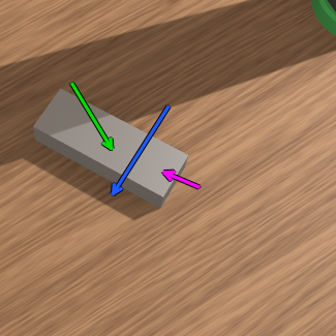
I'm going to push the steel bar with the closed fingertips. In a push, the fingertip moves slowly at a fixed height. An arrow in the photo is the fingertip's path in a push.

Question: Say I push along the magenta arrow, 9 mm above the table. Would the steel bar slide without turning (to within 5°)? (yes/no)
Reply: yes
